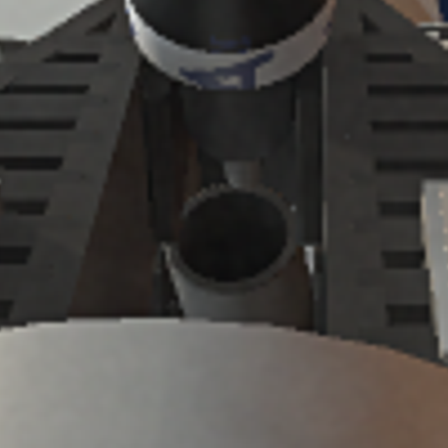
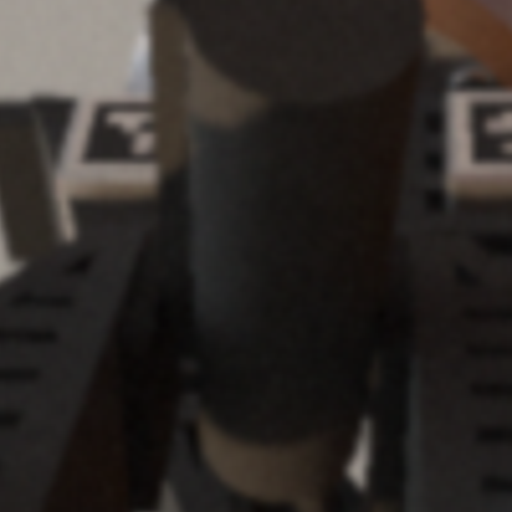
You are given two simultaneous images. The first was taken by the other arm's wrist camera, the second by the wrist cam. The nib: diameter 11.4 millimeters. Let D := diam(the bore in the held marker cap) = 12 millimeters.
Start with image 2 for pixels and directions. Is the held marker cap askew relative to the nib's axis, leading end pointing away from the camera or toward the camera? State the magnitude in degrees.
toward, 4°
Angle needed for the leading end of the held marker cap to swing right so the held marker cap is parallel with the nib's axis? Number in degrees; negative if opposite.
+7
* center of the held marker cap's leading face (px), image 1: [232, 235]
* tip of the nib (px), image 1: [244, 175]
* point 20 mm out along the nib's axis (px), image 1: [251, 271]
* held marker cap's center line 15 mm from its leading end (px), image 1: [251, 311]
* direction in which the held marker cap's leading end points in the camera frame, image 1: [-0.10, -0.71, -0.70]
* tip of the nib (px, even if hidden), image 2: [308, 473]
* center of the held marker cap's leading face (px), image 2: [281, 429]
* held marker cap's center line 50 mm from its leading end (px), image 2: [301, 80]
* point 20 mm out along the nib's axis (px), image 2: [294, 396]
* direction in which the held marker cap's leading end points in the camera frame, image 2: [-0.07, 0.54, 0.84]
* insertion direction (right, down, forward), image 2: [0.03, 0.46, 0.89]
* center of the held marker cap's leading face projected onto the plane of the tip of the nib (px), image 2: [290, 471]
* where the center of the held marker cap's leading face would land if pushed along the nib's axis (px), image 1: [226, 176]
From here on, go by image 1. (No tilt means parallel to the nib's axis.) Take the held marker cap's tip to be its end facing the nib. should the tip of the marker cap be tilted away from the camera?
no
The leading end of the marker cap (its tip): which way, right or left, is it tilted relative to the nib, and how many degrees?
Left, 5°
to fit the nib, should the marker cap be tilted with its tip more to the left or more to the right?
right
